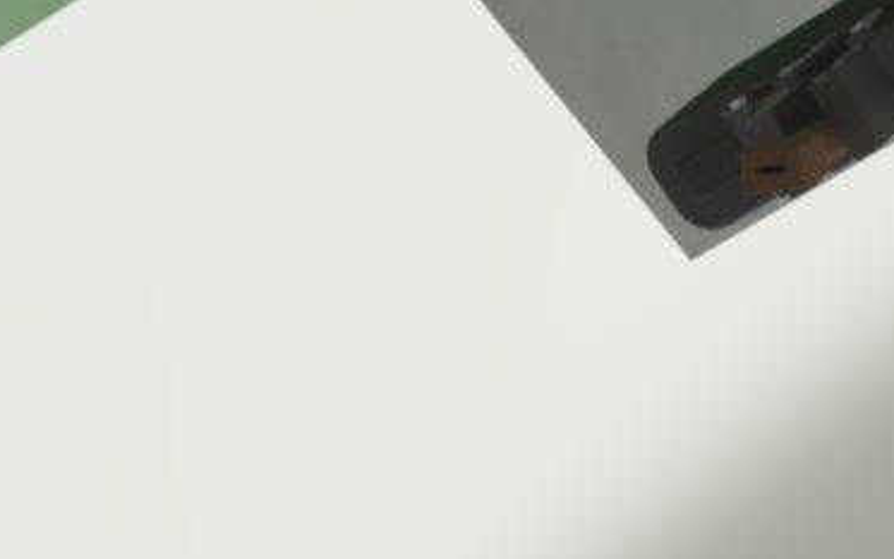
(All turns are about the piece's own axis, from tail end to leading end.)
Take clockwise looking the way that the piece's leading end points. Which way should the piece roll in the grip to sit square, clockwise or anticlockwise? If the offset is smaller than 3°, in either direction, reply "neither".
clockwise
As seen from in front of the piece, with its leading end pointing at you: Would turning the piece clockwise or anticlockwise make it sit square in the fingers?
anticlockwise
